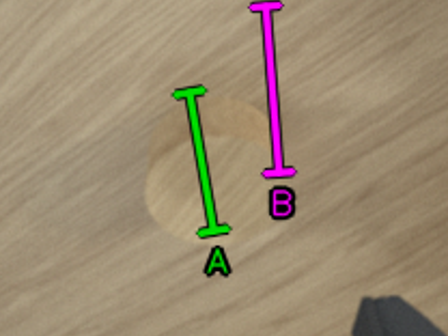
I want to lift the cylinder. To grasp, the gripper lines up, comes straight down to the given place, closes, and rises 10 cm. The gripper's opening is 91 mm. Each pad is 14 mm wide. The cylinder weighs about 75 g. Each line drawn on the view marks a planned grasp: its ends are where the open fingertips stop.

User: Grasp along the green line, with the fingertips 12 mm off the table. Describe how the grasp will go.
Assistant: It's held firmly, and lifts cleanly.
